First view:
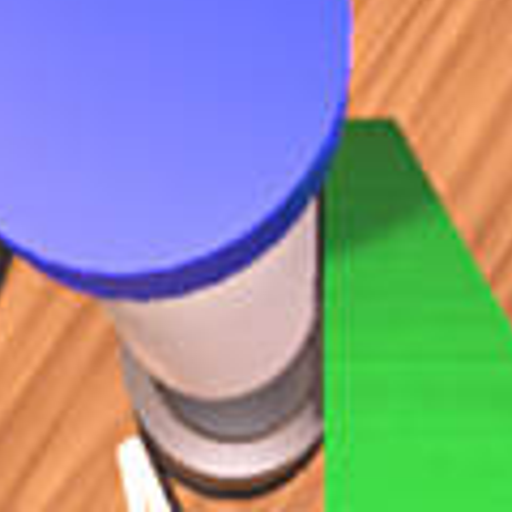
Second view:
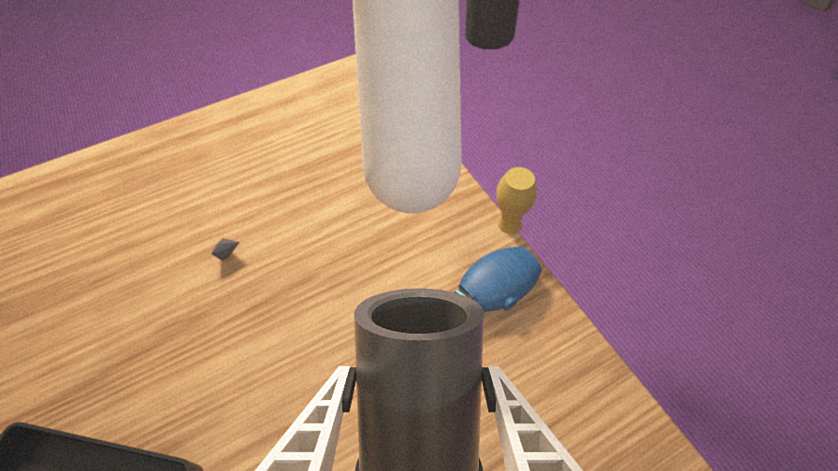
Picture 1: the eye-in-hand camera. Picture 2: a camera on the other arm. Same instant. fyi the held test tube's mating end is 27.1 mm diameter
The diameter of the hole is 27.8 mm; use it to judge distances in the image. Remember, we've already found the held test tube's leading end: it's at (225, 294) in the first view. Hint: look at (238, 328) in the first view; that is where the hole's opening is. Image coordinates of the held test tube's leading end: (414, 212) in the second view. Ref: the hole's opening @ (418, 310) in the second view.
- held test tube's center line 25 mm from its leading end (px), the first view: (213, 260)
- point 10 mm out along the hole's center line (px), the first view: (238, 319)
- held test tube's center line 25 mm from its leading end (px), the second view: (410, 120)
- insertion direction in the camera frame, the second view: [0.00, 0.97, 0.24]
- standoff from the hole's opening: 29 mm
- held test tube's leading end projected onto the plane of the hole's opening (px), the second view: (414, 308)
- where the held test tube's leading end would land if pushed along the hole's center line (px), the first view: (225, 323)

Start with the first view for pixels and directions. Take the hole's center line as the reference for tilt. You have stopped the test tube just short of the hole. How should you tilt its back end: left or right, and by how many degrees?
Right, 3°

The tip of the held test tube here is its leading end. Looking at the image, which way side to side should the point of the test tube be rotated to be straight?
Left

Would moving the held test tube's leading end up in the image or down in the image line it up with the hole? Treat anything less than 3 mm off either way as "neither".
neither

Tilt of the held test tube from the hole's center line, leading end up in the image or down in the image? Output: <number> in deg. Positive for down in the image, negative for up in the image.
1

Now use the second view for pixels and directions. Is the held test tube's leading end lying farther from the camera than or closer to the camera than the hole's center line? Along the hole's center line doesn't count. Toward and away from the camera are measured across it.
farther

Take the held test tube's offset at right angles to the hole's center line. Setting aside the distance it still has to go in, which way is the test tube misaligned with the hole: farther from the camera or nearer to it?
Farther
